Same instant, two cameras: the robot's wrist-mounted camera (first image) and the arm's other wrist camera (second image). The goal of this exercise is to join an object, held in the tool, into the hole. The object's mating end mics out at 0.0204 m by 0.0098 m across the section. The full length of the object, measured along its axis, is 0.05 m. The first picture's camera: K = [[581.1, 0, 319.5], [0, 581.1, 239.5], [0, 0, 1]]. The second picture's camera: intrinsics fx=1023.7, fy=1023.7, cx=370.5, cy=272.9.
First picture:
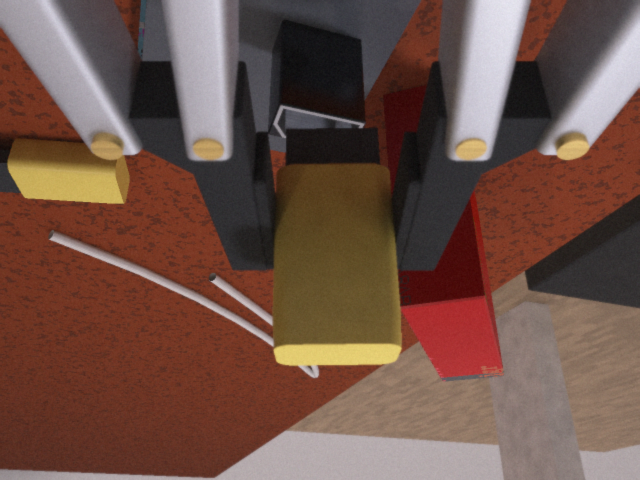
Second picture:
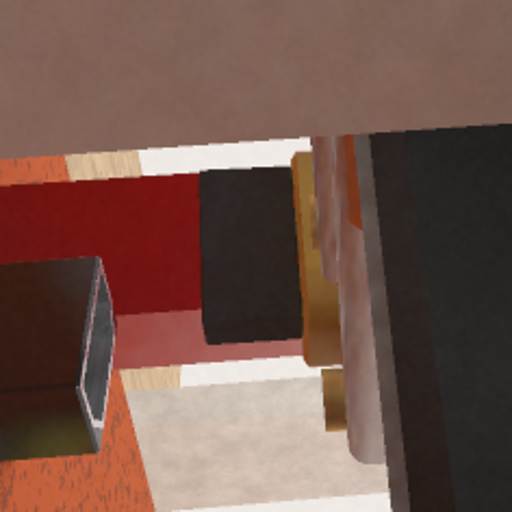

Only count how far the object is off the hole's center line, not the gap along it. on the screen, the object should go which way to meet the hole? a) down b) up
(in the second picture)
a
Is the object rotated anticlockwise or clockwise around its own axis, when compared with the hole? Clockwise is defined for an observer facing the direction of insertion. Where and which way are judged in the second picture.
Anticlockwise
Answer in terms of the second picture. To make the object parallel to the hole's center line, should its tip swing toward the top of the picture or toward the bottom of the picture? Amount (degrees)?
Down, 1°
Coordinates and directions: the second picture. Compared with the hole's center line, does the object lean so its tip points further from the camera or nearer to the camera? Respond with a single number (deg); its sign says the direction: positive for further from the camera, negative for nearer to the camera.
-2
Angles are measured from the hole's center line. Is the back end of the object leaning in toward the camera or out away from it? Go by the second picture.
away
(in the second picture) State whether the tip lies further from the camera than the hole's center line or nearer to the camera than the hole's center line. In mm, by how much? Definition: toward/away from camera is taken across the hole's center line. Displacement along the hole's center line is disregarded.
Nearer, 10 mm
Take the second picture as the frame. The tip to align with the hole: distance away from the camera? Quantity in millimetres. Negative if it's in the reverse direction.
10
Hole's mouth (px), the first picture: (316, 129)
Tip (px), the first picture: (331, 140)
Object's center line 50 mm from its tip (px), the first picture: (337, 353)
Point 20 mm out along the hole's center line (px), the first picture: (316, 192)
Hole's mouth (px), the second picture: (100, 351)
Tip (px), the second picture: (203, 264)
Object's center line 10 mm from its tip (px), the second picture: (288, 259)
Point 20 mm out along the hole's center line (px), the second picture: (257, 339)
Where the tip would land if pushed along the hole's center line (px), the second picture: (76, 273)
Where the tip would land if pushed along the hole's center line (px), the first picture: (330, 92)
